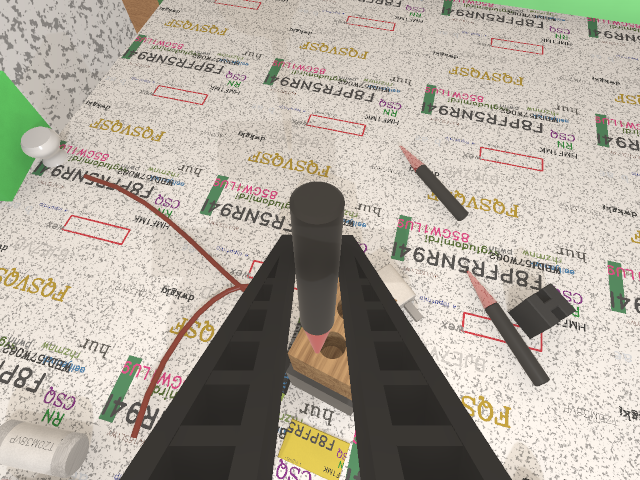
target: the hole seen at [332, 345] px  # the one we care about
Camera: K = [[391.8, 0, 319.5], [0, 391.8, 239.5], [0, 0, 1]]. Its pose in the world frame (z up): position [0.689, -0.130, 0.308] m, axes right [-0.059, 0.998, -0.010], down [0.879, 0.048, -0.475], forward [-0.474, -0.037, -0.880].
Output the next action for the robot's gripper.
Swing the held piece's tail end 6° down in the image, pivoting on its lower end. Move the held piece 7.3 mm right and 13.1 mm up in the image. Then guide it straight in.
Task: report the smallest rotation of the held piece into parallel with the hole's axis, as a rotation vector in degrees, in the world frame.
[1, 6, 0]
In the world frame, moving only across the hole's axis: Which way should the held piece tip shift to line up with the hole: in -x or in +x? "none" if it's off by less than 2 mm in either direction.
-x
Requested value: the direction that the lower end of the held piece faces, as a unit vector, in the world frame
[0.10, -0.01, -0.99]
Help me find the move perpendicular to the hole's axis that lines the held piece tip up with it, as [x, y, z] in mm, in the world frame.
[-13.5, 6.5, 0.0]
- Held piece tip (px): [317, 351]
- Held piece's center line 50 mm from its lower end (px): [317, 298]
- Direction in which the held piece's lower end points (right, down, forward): [-0.01, 0.56, 0.83]
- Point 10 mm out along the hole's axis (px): [332, 340]
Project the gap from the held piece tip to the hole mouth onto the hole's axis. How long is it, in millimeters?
Hard to tell when looking along the axis: roughly 32 to 55 mm. A side view would help.
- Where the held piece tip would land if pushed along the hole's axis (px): [318, 370]
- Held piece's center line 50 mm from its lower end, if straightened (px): [314, 313]
